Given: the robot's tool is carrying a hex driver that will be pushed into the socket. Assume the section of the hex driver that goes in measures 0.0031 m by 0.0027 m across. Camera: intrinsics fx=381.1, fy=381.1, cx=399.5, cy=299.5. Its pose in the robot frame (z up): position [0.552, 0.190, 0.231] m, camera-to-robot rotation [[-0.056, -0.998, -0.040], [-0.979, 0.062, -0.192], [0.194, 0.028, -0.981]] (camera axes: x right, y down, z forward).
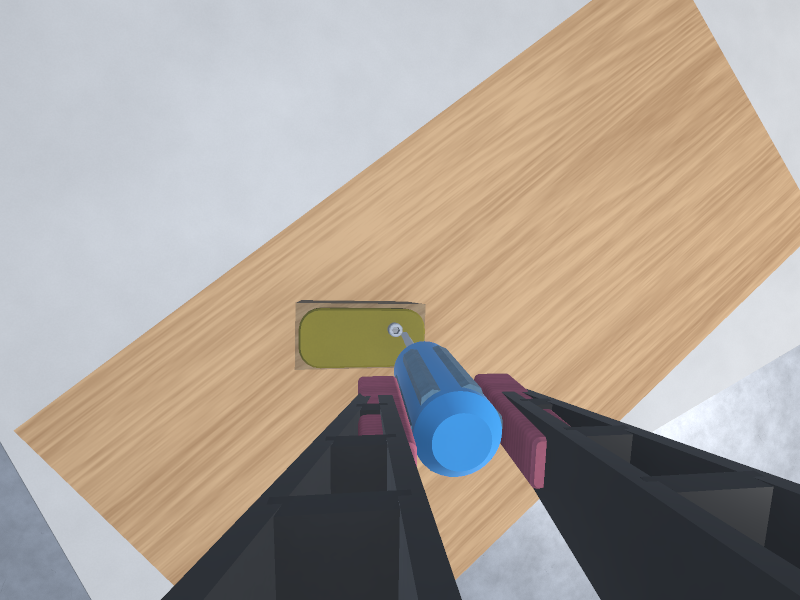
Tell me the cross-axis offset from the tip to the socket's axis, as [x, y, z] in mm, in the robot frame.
[-0.3, -0.2, 0.0]
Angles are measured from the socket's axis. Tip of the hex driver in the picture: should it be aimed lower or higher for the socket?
lower
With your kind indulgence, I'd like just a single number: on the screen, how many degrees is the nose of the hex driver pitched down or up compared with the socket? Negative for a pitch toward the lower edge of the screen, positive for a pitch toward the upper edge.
+6°
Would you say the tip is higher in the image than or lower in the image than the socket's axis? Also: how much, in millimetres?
0 mm
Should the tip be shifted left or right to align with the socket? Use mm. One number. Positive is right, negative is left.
0
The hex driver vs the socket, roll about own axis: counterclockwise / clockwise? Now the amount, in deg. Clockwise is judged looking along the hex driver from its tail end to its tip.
Hard to tell from this view: somewhere between 8° clockwise and 29° counterclockwise. I'd look again from closer, or from another side.
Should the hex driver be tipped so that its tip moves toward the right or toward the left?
Its tip should move toward the left.
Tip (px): (404,335)
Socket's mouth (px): (396,330)
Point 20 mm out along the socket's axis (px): (405,335)
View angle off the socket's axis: 12°
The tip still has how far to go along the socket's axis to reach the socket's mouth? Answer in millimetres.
Unclear from nearly end-on: roughly 12 to 31 mm. A look from the side would help.
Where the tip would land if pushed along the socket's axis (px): (395,329)
